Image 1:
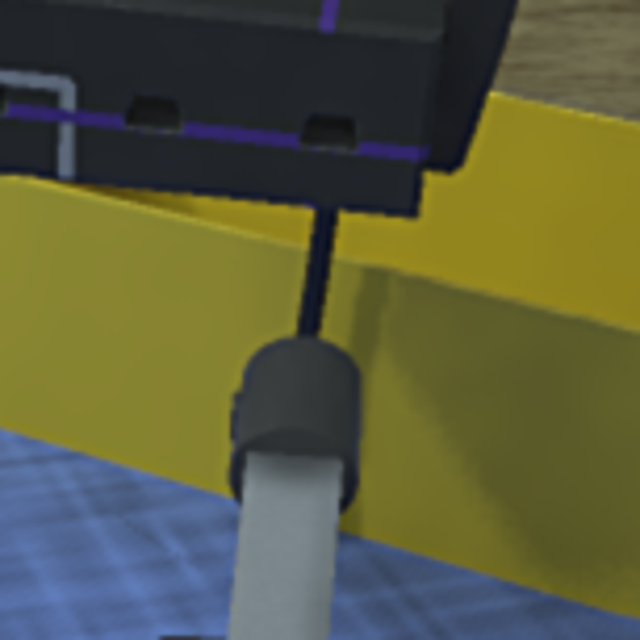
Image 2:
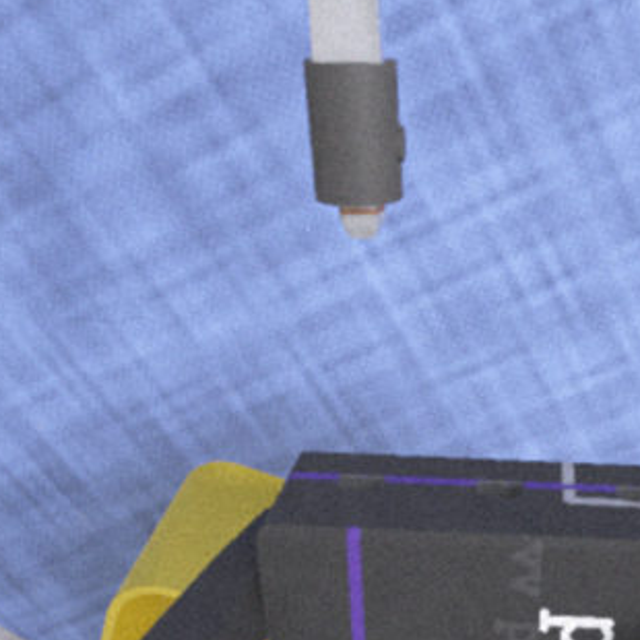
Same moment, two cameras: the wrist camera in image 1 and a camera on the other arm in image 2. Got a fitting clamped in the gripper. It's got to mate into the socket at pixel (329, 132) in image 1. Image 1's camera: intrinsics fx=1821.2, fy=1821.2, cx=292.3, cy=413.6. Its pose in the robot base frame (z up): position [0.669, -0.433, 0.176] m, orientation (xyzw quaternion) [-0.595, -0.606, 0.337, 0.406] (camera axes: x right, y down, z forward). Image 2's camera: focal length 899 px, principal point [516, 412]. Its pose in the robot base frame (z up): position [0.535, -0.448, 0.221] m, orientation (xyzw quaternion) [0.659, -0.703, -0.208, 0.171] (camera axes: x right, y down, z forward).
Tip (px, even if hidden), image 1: [304, 357]
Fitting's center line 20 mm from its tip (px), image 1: [295, 454]
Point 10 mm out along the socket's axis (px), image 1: [325, 167]
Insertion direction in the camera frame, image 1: [0.07, -0.54, 0.84]
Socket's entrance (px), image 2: [360, 482]
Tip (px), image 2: [362, 236]
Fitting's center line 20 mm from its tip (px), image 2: [352, 94]
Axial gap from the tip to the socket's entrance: 36 mm
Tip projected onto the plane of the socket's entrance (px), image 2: [370, 451]
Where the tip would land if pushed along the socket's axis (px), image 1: [324, 210]

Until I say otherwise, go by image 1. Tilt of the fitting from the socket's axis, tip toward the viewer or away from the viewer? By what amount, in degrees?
Away, 2 degrees

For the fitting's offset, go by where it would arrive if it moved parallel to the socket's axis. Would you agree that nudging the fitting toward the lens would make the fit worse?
No

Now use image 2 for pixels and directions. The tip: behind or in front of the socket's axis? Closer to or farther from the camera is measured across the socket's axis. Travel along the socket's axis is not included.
Behind

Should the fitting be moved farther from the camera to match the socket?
No
